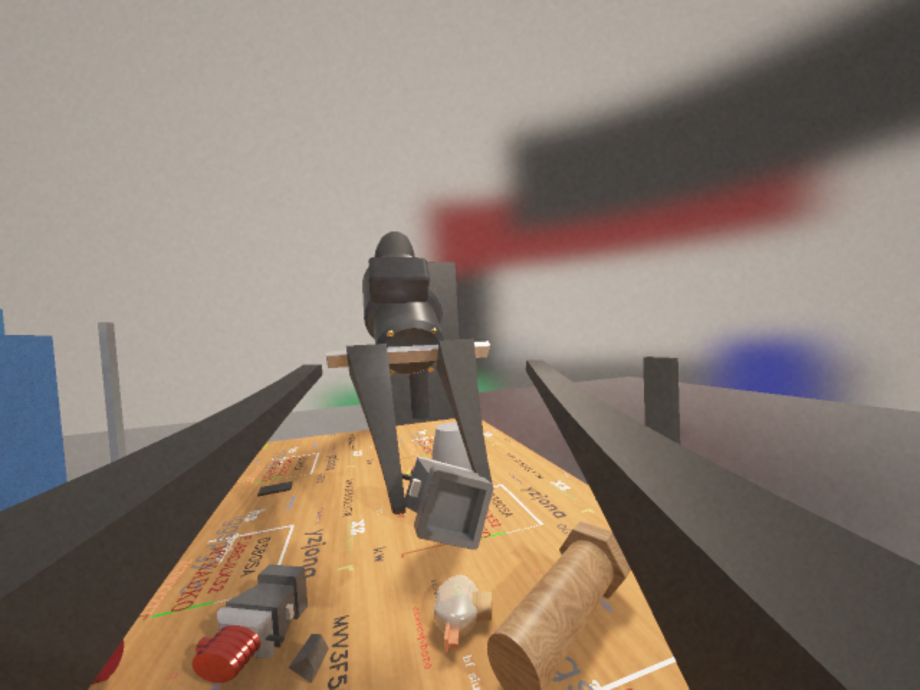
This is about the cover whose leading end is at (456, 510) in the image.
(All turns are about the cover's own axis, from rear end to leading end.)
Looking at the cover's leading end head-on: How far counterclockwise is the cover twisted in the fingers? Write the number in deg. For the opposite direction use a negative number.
-22
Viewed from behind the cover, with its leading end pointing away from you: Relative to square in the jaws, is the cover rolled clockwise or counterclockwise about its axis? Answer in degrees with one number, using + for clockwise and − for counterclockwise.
-22
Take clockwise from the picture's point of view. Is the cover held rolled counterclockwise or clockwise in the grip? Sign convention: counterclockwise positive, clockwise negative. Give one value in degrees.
-22
